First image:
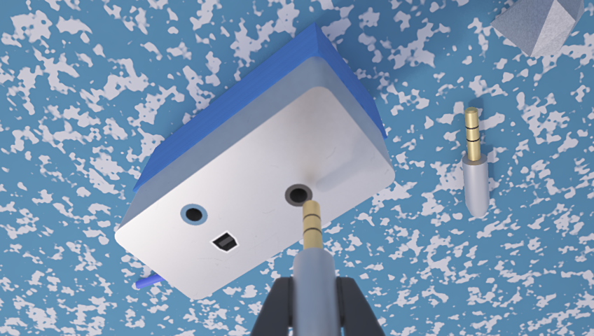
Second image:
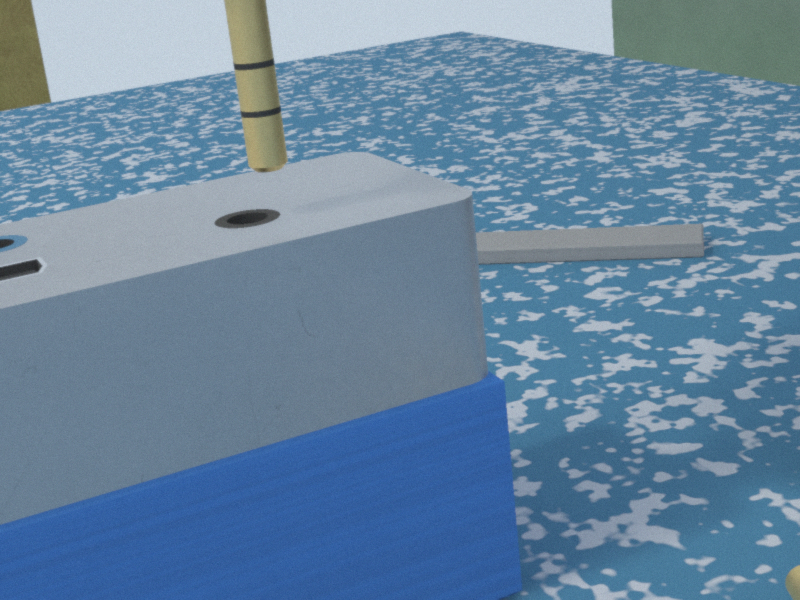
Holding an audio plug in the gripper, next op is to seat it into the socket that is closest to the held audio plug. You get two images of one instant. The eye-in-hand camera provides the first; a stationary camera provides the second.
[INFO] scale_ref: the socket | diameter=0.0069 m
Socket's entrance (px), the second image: (247, 218)
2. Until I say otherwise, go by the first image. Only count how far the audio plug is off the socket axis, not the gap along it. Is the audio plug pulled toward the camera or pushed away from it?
pulled
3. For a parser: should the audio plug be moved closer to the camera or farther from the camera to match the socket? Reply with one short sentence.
It should be moved farther from the camera.
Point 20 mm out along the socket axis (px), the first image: (298, 228)
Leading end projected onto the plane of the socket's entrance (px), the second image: (275, 215)
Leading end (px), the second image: (269, 168)
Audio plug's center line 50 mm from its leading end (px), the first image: (316, 314)
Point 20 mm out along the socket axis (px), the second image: (229, 97)
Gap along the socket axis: 0.008 m
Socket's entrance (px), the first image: (298, 195)
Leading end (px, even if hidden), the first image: (311, 205)
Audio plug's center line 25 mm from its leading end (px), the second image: (246, 11)
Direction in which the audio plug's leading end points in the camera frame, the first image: [0.00, -0.52, 0.85]
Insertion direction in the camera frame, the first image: [0.00, -0.52, 0.85]
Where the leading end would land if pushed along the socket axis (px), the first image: (310, 193)
